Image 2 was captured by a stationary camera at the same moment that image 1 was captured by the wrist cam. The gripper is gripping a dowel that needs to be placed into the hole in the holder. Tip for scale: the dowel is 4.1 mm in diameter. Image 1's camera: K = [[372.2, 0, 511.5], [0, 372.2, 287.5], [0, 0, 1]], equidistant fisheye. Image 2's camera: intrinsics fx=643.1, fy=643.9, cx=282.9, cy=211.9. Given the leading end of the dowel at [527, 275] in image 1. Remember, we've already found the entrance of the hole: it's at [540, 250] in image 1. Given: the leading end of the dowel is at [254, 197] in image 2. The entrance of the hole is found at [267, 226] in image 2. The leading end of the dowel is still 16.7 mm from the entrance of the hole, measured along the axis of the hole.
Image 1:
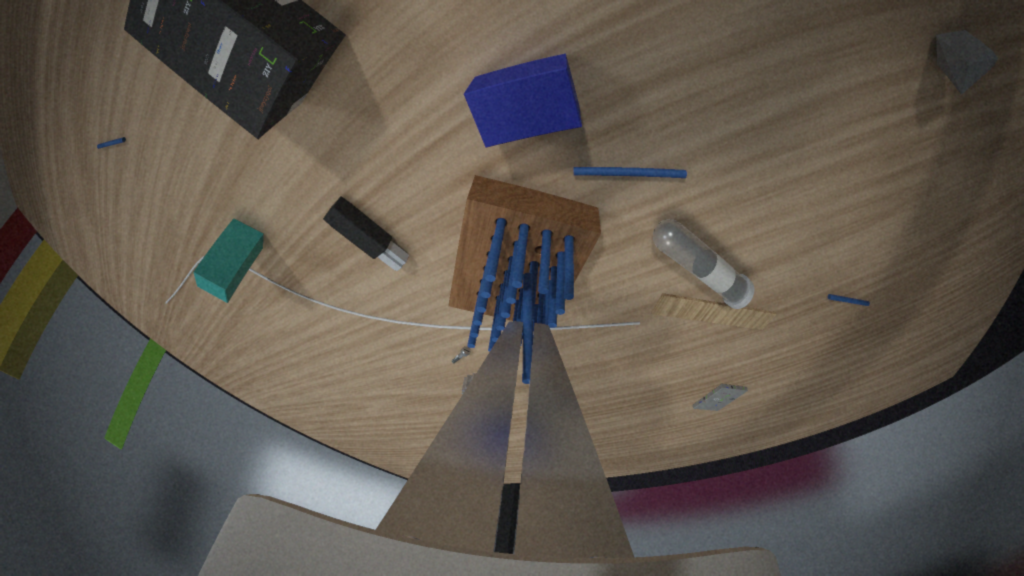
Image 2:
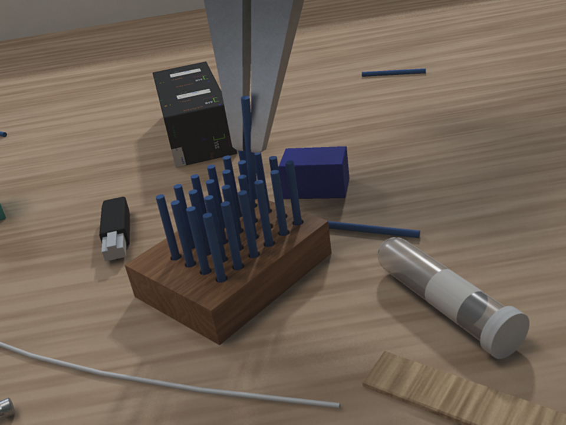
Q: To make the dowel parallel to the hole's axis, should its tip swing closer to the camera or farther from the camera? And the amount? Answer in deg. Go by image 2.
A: closer, 2°

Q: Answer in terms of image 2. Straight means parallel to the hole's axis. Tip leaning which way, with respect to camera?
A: Away from the camera.
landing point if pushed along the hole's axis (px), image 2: [259, 225]
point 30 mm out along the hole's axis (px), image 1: [536, 298]
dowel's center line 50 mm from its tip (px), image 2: [245, 104]
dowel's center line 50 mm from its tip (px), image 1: [527, 373]

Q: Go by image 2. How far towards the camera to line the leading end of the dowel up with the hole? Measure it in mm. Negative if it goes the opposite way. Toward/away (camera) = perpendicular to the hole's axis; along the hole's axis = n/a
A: 2.3

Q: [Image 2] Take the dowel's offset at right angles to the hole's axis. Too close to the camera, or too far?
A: Too far.
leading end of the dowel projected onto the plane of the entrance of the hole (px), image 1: [530, 250]

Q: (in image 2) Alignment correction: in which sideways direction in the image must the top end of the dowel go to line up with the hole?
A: Left

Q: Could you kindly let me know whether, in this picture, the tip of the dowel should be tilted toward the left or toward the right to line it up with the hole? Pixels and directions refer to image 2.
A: The tip should be tilted toward the right.
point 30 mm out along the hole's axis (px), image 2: [259, 174]
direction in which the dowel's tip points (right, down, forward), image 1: [0.02, -0.75, 0.66]

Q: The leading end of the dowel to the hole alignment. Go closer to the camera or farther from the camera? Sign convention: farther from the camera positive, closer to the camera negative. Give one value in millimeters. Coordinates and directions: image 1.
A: -0.7

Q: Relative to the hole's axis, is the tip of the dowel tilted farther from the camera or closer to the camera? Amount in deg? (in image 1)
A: farther, 1°
